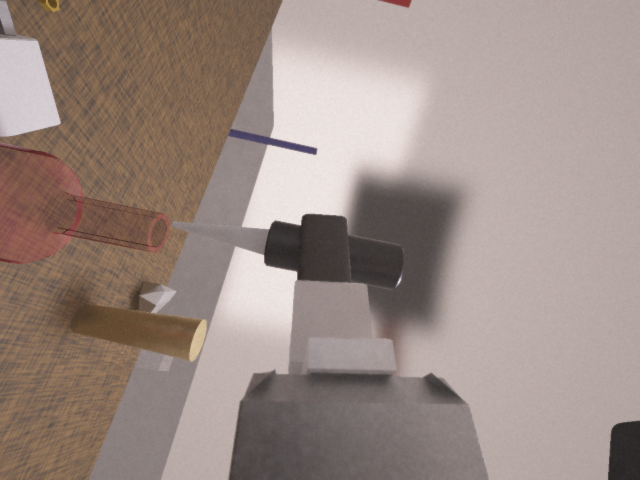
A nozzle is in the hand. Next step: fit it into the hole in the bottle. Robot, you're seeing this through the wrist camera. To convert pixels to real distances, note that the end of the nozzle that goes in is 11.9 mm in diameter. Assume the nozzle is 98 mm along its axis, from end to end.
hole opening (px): (159, 233)
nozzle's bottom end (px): (173, 224)
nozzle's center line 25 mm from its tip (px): (231, 235)
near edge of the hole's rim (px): (151, 231)
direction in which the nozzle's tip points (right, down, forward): [-0.98, -0.19, -0.03]
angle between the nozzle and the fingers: 82.5 degrees
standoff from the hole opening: 8.2 mm
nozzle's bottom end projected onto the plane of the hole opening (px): (154, 220)
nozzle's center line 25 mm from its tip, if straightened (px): (231, 236)
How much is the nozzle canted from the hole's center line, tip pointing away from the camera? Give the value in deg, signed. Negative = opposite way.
0.8
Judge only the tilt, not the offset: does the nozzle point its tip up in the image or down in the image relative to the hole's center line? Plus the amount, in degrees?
0.6 degrees down
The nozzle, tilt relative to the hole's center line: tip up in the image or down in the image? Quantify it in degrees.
0.6 degrees down
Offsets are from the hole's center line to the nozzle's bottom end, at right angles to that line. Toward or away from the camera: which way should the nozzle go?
Away from the camera
